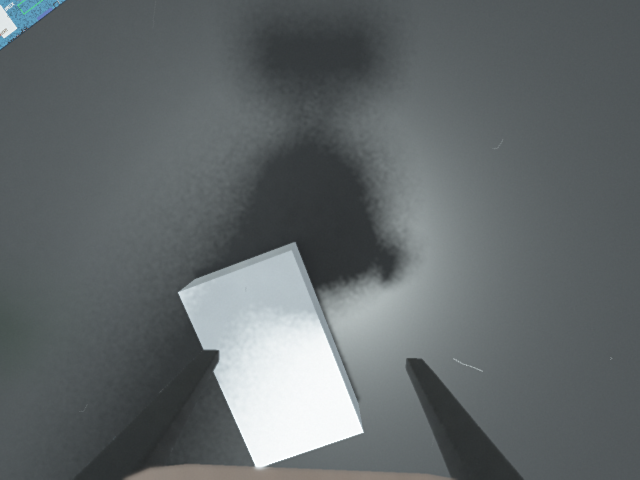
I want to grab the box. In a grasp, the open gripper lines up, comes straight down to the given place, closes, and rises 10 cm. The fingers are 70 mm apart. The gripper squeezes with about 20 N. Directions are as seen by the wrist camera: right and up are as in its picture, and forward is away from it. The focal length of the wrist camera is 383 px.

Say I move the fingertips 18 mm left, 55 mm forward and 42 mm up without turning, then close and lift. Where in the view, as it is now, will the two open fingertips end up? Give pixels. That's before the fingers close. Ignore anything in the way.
(213, 241) and (348, 247)

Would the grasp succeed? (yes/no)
no
